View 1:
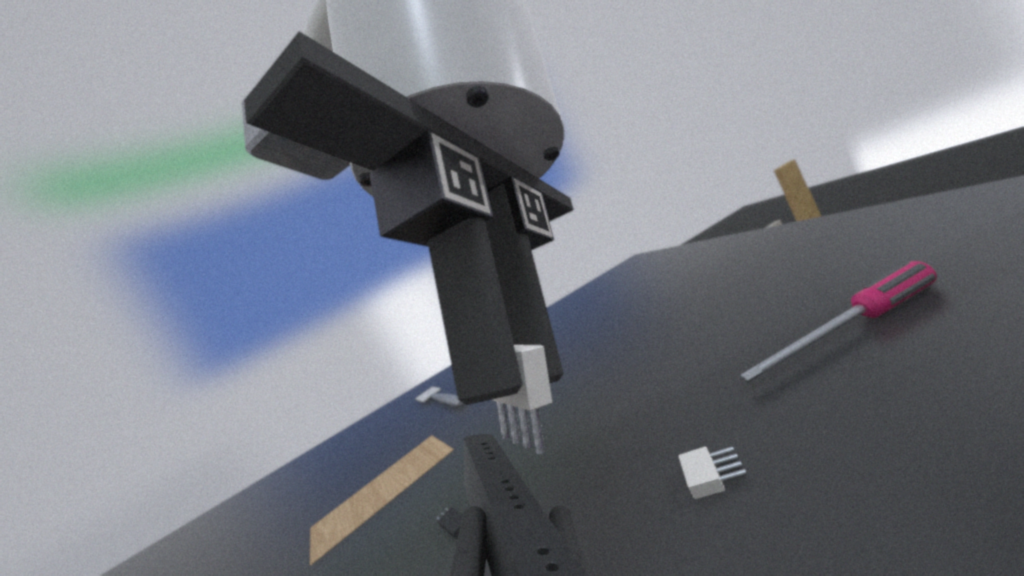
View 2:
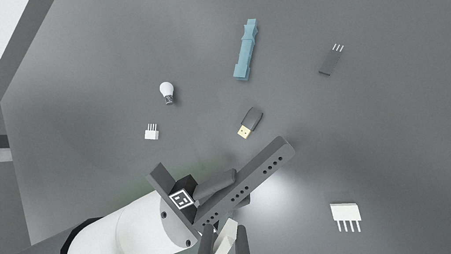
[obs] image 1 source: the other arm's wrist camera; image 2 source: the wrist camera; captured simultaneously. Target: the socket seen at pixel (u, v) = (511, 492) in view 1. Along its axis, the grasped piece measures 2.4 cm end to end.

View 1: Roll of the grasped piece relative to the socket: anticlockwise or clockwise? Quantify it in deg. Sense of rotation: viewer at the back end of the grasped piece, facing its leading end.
anticlockwise, 18°
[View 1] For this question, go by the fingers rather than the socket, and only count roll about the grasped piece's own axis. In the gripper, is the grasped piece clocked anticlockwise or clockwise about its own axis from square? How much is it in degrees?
clockwise, 24°
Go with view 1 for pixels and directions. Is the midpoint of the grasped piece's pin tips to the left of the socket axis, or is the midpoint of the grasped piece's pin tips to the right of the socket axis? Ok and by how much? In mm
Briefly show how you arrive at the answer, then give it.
Leading end at (522, 444), socket at (511, 492)
Gap along the axis ≈ 16.6 mm
Pushed straight in, it lands at (524, 515)
Its miss has a component of 12.3 px to the right
Scale that way ≈ 3.93 px/mm
Offset = 12.3 / 3.93 = 3.1 mm
Answer: right, 3.1 mm
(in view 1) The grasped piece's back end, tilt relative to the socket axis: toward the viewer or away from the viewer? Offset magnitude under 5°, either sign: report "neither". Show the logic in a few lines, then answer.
Leading end at (522, 444)
10 mm back along its center line: (516, 403)
If it were straight, that would be at (521, 402)
The difference has a component of 0.3 px toward the viewer
At about 0.94 px/mm, that's 0.3 / 0.94 = 0.3 mm
Its back end leans asin(0.3 / 10) = 2° that way, so its leading end points away from the viewer
Answer: neither
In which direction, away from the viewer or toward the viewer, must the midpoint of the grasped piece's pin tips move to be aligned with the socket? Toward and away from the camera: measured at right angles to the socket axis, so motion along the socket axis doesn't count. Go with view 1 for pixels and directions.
away
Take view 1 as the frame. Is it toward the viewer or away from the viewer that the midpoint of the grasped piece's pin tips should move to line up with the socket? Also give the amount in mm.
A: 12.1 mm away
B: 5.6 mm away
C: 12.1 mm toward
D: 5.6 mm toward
A
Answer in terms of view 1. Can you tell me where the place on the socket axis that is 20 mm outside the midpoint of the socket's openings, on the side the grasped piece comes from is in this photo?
(509, 417)
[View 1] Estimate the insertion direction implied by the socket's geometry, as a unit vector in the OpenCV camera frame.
[0.03, 1.00, -0.07]
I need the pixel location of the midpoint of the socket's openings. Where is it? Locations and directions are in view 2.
(239, 194)
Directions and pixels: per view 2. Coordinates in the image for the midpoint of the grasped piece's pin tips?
(227, 220)
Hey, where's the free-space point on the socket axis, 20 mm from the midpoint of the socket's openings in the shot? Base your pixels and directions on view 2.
(240, 213)
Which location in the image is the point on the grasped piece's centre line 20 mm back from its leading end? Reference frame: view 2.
(223, 245)
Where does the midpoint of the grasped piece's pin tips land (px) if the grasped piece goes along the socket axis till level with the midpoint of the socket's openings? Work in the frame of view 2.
(228, 203)
